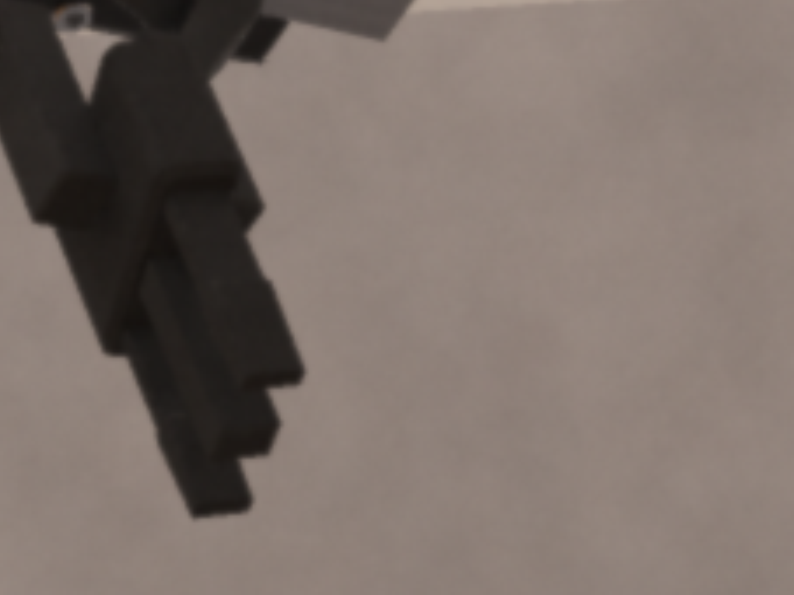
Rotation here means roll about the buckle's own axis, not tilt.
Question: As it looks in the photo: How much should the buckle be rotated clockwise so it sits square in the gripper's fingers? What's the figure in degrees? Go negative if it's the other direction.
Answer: 17
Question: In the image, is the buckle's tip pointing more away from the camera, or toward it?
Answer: toward
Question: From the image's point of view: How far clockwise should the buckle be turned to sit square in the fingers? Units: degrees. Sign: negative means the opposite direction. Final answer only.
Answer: 17
